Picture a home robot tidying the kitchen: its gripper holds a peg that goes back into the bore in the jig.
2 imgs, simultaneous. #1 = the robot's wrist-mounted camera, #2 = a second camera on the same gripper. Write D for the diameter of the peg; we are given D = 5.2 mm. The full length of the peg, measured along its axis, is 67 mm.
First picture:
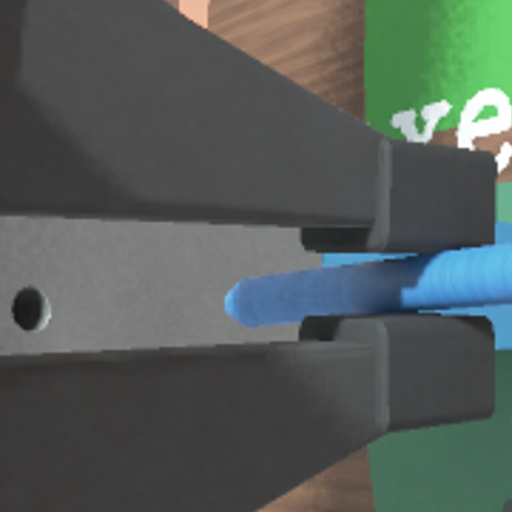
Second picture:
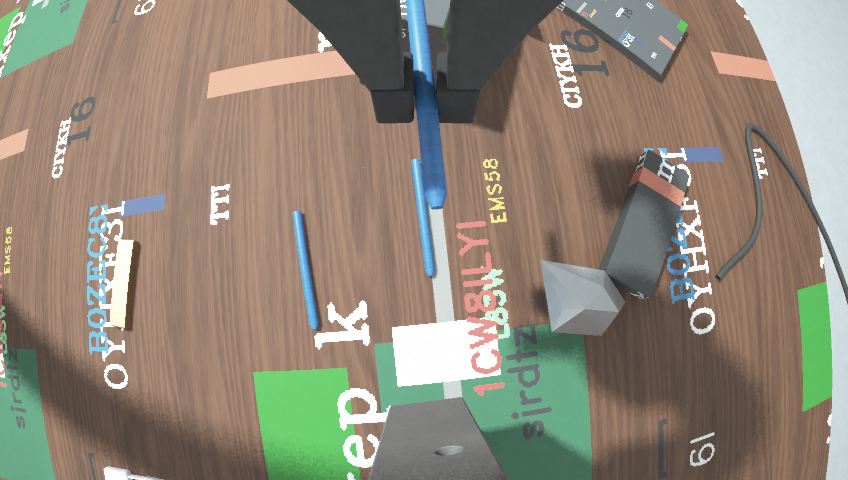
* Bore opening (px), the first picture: (31, 309)
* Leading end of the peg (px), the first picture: (234, 304)
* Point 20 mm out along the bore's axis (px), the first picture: (85, 295)
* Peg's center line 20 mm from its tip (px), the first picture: (340, 292)
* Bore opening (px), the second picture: (448, 450)
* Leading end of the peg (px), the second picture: (437, 207)
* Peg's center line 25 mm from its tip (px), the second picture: (427, 111)
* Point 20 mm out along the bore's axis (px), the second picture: (437, 362)
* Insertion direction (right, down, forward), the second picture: [0.13, 0.98, -0.17]
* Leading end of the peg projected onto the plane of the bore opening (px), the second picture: (468, 443)
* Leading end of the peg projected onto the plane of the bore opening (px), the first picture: (50, 341)
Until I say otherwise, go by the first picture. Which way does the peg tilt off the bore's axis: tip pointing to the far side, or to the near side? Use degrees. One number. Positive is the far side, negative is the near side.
-1
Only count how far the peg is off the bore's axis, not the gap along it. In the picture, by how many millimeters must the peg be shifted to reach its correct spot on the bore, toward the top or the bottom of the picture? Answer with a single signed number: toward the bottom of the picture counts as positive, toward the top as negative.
-5.0 mm
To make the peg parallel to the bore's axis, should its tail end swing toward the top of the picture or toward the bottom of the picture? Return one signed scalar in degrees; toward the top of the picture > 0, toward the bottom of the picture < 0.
2
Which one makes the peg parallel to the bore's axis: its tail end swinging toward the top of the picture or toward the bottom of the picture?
Up
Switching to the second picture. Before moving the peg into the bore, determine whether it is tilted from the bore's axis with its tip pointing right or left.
Left
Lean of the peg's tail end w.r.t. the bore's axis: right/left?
Right
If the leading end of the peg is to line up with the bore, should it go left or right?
Left
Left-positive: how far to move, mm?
4.4 mm
